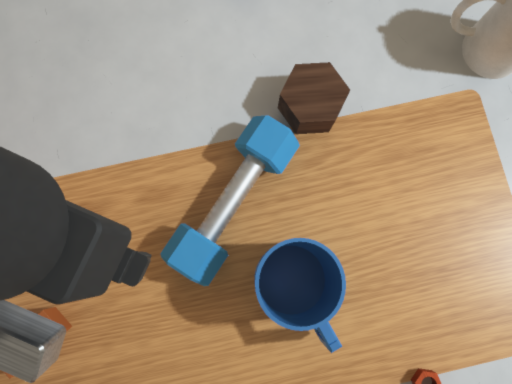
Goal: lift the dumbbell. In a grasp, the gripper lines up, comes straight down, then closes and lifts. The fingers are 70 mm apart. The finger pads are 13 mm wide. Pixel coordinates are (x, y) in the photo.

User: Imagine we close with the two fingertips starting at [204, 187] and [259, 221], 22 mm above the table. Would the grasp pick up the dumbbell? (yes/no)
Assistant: yes
